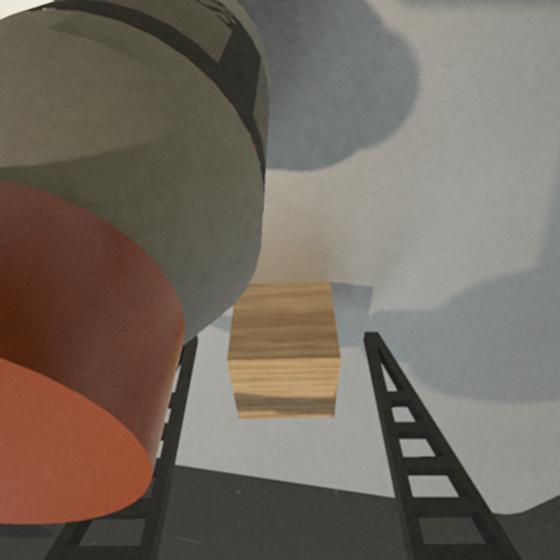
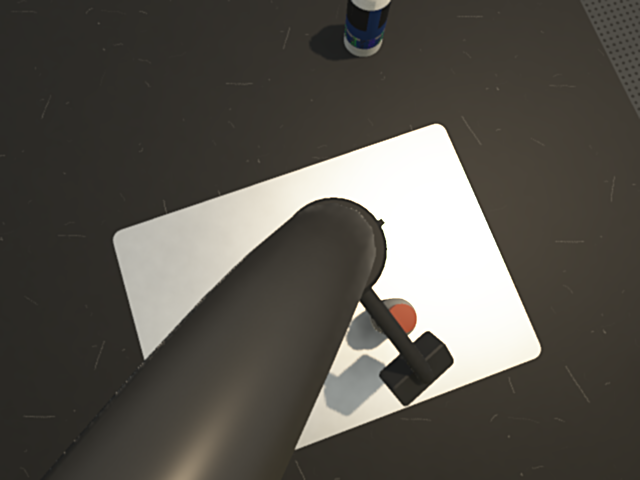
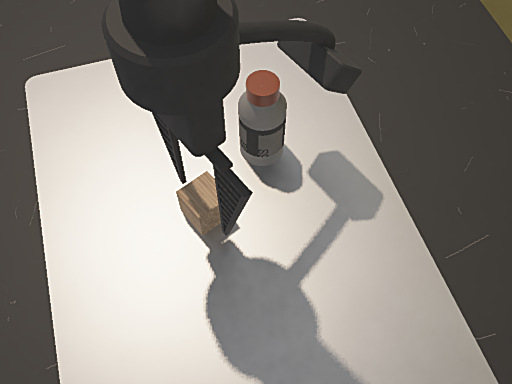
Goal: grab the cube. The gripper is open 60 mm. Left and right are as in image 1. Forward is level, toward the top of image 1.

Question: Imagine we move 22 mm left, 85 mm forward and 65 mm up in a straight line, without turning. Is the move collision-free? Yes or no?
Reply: Yes
